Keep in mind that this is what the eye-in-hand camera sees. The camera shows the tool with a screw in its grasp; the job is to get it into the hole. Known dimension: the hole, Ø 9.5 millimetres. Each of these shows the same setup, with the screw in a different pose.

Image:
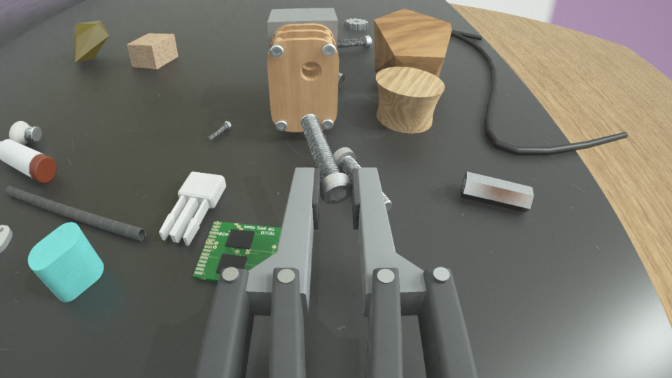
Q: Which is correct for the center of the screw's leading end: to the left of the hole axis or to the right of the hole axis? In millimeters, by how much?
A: left, 2.2 mm

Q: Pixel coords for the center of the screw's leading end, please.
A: (308, 120)

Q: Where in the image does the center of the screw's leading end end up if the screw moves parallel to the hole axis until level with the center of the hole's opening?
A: (307, 83)

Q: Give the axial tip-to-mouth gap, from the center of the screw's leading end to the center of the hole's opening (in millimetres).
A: 38.2 mm

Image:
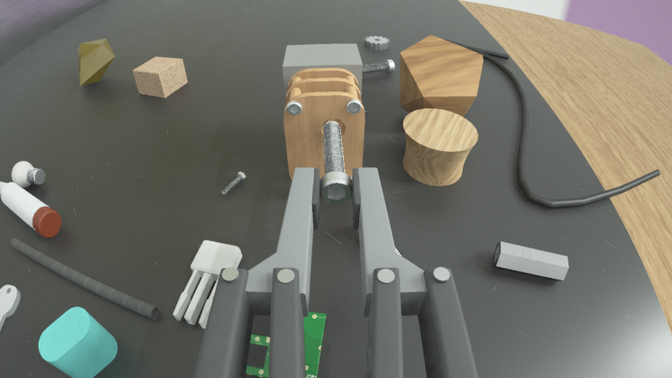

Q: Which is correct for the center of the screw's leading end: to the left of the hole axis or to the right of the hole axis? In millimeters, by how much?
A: left, 0.7 mm

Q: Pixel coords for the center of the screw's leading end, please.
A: (331, 127)

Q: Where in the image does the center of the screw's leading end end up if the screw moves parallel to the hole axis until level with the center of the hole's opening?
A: (331, 125)

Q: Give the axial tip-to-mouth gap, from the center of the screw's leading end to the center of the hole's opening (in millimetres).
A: 1.8 mm
